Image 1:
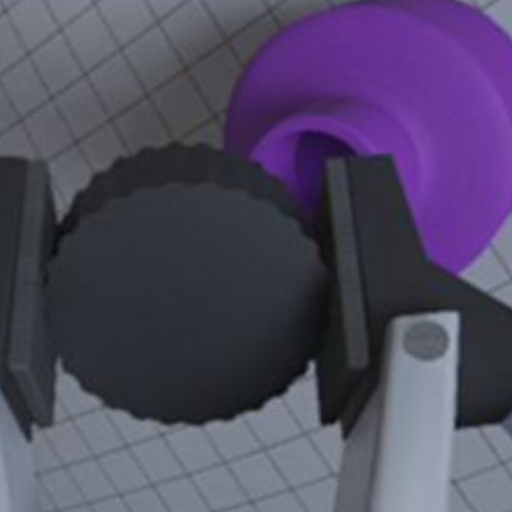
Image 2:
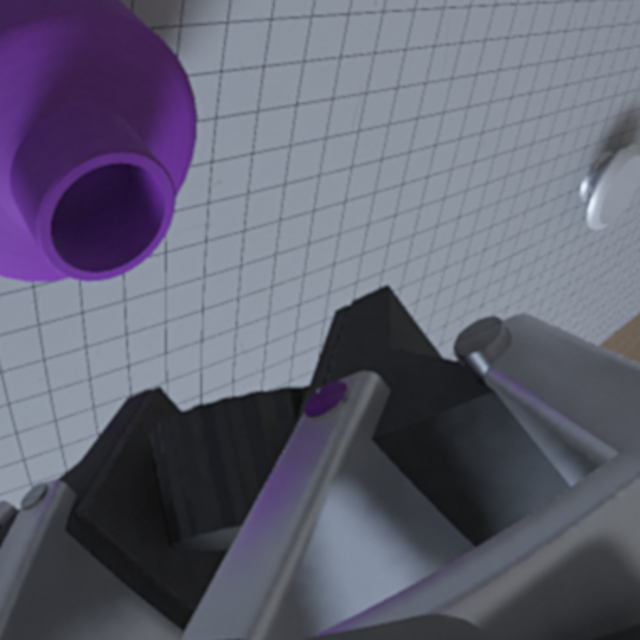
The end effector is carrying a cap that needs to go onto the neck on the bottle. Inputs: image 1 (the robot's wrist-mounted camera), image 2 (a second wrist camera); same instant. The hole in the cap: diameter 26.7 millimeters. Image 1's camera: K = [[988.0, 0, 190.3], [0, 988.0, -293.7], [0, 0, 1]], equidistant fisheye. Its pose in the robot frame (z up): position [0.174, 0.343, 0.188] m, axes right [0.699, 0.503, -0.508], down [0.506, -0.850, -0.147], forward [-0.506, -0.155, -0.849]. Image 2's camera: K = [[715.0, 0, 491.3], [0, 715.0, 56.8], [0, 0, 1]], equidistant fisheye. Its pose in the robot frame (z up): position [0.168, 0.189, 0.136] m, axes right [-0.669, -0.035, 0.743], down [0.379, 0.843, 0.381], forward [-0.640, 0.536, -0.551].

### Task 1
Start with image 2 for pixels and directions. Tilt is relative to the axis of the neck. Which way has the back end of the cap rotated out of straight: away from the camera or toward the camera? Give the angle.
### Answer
Away from the camera, 13°
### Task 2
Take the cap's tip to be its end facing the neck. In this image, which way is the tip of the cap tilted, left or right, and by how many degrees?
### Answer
Right, 29 degrees
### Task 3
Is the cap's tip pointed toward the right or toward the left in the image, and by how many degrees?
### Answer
Toward the right, 29°
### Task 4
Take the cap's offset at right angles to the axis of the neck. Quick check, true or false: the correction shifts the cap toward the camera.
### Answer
True
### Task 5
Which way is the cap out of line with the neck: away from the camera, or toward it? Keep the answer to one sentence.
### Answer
It is out of line away from the camera.
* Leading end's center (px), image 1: (185, 260)
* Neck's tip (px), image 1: (314, 191)
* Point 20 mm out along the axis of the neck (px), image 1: (256, 230)
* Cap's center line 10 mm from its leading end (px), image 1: (186, 296)
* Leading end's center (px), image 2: (269, 424)
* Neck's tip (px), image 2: (109, 219)
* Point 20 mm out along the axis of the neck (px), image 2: (166, 296)
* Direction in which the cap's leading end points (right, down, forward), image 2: [-0.32, -0.73, 0.61]
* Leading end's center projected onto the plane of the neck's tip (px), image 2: (120, 238)
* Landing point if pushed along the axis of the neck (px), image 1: (328, 168)
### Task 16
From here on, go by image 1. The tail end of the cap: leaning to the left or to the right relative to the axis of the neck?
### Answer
Right
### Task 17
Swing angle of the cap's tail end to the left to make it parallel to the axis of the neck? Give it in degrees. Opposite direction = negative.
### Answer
32
